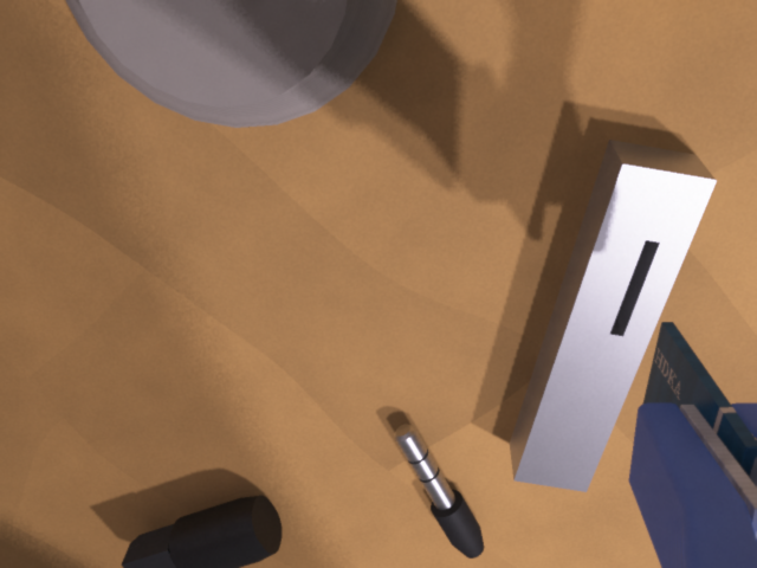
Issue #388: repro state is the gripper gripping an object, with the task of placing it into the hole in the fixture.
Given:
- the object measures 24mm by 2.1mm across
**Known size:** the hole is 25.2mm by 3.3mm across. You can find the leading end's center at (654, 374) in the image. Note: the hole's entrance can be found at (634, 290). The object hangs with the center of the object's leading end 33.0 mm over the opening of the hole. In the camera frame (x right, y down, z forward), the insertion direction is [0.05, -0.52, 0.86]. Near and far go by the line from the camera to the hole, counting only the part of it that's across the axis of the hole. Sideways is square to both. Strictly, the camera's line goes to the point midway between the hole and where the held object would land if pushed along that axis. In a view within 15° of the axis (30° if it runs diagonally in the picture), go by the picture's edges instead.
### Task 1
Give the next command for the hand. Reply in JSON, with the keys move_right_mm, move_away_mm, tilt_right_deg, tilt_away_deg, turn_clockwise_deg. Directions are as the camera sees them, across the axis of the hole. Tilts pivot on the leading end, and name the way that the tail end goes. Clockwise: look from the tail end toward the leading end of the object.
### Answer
{"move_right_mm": 2.6, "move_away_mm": 3.2, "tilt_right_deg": -7, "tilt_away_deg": -4, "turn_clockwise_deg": 9}

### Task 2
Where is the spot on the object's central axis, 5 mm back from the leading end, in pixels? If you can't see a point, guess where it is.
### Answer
(664, 391)

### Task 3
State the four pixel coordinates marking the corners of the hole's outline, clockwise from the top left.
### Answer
(645, 239), (660, 242), (623, 336), (609, 334)

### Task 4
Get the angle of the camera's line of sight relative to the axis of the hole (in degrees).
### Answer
34°

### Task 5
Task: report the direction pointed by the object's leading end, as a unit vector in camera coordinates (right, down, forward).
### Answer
[-0.08, -0.52, 0.85]

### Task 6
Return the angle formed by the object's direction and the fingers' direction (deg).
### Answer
12°

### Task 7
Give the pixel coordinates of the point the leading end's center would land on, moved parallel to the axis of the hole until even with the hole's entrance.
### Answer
(618, 283)

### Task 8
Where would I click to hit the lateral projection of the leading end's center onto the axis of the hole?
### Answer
(673, 381)
